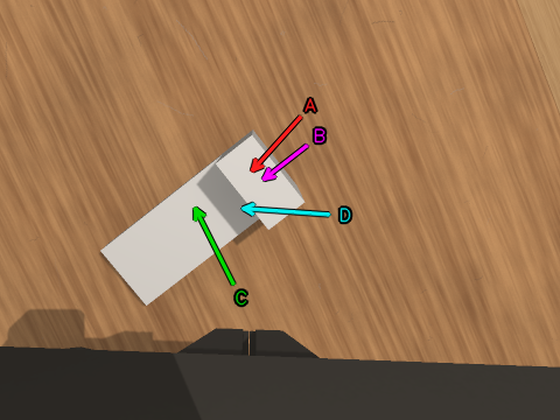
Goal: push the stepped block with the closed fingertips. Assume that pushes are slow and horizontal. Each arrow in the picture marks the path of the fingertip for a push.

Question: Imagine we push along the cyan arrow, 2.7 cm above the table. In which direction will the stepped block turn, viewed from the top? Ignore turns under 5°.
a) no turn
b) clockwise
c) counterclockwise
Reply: c
